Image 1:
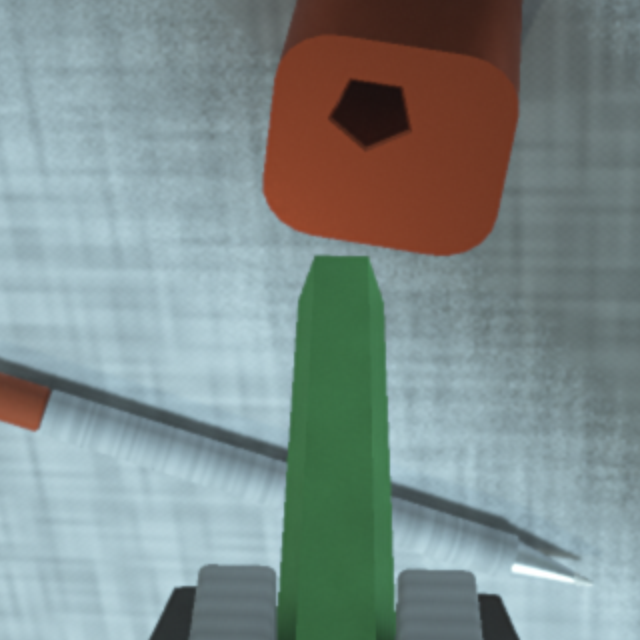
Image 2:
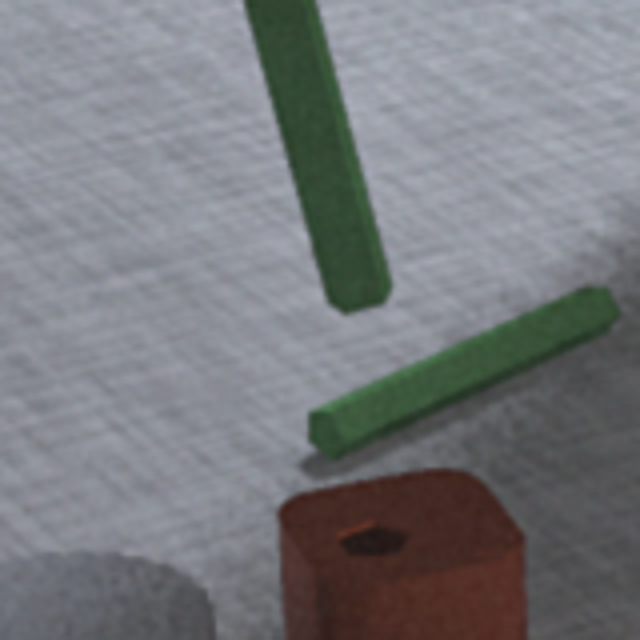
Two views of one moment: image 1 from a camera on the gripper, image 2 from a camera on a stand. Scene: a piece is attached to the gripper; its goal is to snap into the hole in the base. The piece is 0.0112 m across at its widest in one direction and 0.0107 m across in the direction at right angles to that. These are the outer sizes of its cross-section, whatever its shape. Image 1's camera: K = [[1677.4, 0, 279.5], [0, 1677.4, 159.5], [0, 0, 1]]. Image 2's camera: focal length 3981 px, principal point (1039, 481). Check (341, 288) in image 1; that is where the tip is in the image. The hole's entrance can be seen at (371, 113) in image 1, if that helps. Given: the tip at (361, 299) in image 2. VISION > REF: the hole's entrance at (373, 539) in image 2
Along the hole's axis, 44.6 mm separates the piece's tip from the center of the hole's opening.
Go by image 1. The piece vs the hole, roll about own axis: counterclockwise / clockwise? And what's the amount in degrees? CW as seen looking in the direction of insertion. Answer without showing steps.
counterclockwise, 7°
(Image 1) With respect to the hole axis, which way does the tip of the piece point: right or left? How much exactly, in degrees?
left, 4°
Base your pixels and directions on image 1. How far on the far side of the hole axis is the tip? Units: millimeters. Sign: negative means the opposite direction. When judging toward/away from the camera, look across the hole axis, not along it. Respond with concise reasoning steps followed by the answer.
Image 1: tip at (341, 288), hole at (371, 113)
Image 2: tip at (361, 299), hole at (373, 539)
Let g be the gap along the axis, d the offset away from image 1's camera, and s the offset to the right in image 1
s ≈ 0.1 mm
In image 1 it looks 23.1 mm out along the axis: 0.51 g + 0.86 d = 23.1
In image 2 it looks 39.5 mm out along the axis: 0.88 g + 0.13 d + 0.45 s = 39.5
Solving: g = 44.8 mm, d = 0.3 mm
So: 0.3
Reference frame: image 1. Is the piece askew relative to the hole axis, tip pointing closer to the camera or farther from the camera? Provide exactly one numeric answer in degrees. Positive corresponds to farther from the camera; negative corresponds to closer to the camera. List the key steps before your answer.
Tip at (341, 288)
50 mm back along its center line: (337, 508)
If it were straight, that would be at (290, 571)
The difference has a component of 63.7 px closer to the camera
At about 6.92 px/mm, that's 63.7 / 6.92 = 9.2 mm
Its rear end leans asin(9.2 / 50) = 11° that way, so its tip points farther from the camera
So: 11
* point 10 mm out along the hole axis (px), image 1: (365, 148)
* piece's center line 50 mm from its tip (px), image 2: (284, 17)
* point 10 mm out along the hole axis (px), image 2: (370, 487)
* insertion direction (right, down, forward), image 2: [-0.03, 0.89, 0.46]
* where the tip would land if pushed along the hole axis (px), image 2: (374, 539)
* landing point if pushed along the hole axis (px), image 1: (372, 115)
